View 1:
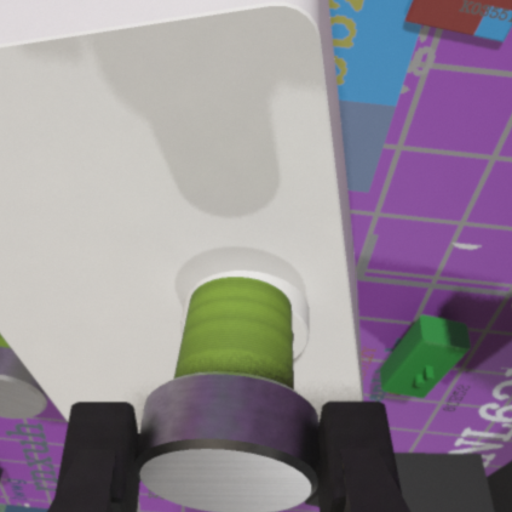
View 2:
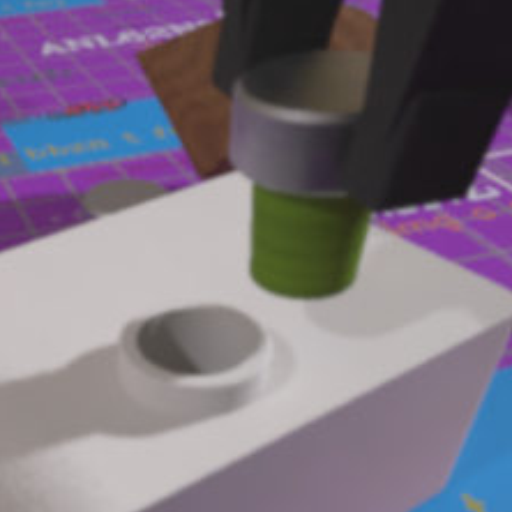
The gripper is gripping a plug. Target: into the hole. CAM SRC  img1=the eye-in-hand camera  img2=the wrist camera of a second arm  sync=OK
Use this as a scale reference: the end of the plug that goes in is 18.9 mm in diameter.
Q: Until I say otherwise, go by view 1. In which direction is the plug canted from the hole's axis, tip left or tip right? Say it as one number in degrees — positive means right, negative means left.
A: 0

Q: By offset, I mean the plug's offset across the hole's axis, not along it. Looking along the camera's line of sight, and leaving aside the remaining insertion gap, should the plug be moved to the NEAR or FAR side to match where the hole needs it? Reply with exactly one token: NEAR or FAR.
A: FAR

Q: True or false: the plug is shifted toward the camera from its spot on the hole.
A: True

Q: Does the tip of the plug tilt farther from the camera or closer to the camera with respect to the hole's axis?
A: closer

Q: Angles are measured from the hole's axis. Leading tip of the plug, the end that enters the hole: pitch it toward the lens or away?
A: Away
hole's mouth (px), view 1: [244, 336]
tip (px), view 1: [240, 307]
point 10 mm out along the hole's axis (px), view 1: [241, 380]
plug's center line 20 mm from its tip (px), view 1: [231, 415]
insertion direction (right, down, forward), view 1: [0.08, -0.76, 0.65]
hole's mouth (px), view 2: [194, 340]
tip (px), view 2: [302, 271]
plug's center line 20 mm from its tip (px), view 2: [319, 154]
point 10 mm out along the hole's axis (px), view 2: [199, 288]
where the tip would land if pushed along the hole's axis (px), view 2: [294, 311]
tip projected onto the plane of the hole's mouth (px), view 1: [243, 272]
